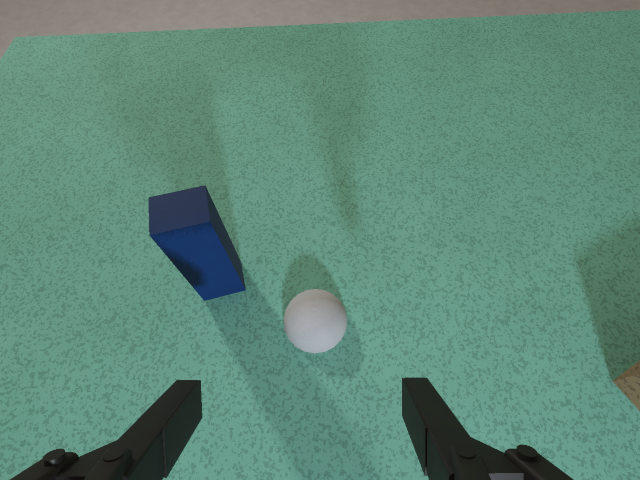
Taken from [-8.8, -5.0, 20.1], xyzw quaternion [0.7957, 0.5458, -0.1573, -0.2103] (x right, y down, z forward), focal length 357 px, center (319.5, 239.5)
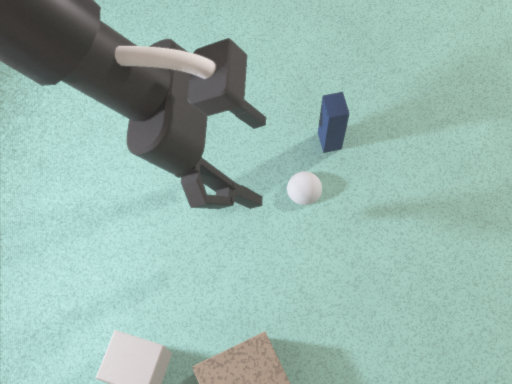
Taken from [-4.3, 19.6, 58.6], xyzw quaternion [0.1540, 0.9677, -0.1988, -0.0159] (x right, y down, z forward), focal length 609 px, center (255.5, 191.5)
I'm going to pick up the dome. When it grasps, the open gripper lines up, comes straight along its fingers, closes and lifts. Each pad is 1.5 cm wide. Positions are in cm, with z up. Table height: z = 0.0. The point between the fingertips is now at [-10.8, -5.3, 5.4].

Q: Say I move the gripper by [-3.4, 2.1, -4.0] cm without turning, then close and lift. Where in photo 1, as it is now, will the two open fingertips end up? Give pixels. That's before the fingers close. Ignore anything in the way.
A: [252, 327] and [394, 325]

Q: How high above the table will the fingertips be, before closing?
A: 1.4 cm

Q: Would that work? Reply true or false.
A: false
